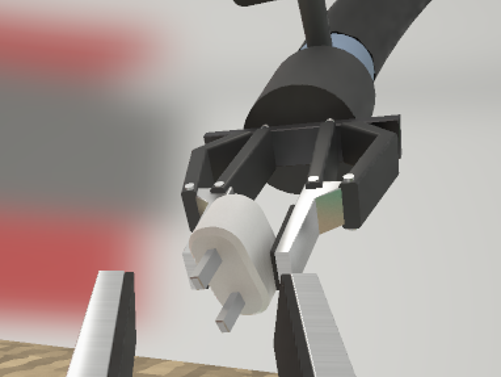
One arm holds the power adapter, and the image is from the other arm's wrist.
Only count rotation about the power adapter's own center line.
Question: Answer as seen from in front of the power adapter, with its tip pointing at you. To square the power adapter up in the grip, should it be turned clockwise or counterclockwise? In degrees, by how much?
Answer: Clockwise, 14°

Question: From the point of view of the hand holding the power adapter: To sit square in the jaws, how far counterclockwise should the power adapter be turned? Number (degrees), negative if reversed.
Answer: 14

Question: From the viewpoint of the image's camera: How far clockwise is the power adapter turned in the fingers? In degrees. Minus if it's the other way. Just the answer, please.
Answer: -14

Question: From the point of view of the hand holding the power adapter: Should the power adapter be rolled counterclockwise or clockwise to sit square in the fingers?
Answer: Counterclockwise
